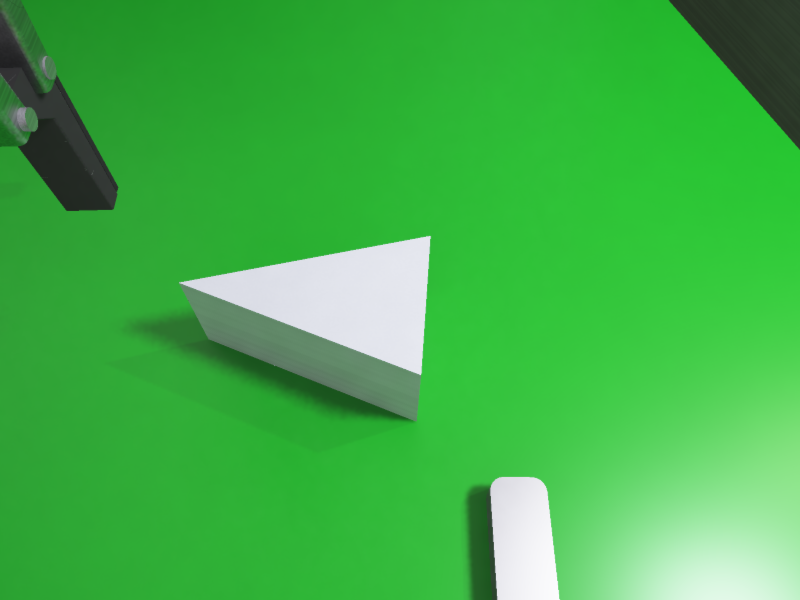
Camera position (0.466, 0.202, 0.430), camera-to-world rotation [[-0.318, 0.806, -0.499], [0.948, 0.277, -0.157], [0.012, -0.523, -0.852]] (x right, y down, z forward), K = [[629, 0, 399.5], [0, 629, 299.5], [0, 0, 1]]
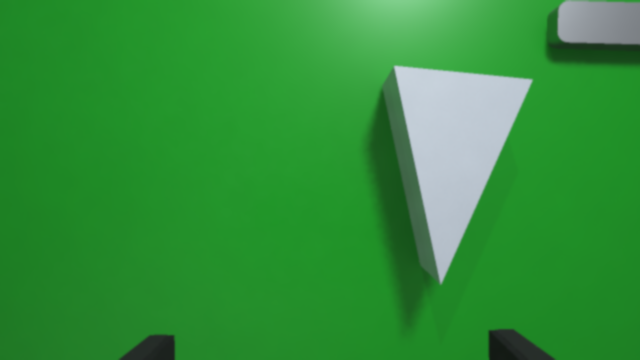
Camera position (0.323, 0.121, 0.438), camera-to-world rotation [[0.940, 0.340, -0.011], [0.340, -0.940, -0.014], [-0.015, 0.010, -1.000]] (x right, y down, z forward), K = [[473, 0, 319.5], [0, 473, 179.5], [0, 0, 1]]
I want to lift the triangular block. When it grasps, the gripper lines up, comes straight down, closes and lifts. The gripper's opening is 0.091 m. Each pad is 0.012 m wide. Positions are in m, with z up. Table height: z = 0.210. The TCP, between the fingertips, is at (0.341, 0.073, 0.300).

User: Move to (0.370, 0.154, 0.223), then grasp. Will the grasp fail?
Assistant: No
